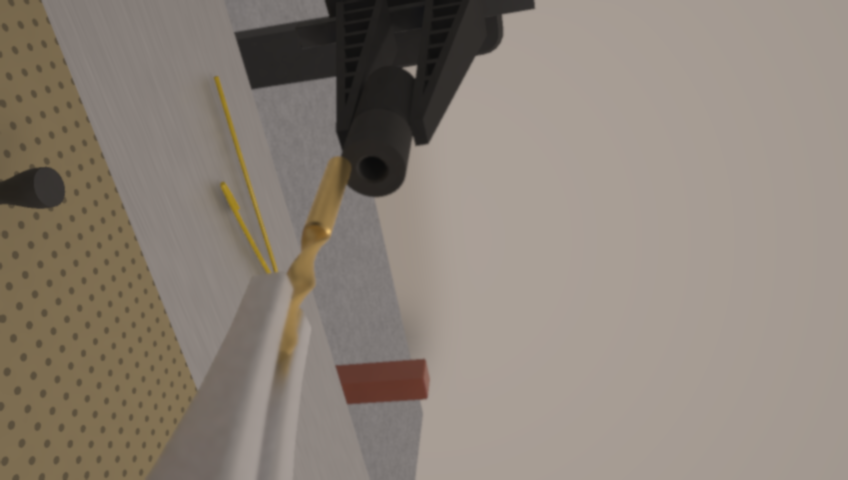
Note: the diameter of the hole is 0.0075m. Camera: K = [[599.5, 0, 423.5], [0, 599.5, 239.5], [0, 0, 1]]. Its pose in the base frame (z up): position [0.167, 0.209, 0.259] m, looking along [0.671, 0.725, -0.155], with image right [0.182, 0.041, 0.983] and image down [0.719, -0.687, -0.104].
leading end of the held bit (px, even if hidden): (339, 165)
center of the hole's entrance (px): (372, 169)
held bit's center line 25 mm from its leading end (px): (319, 223)
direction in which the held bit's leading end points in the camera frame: [0.07, -0.63, 0.78]
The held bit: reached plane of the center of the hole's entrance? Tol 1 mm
yes
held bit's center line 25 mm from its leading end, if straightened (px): (319, 223)
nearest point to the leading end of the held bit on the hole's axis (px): (372, 169)
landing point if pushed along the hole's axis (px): (339, 165)
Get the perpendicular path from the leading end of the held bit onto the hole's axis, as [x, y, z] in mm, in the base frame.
[2.4, -0.3, 8.2]
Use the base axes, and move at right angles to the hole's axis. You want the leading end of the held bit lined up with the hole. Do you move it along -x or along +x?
+x
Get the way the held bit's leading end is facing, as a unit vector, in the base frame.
[0.08, 1.00, 0.01]
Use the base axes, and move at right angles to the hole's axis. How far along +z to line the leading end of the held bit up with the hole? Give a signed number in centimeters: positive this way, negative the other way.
+0.8
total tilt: 0 deg
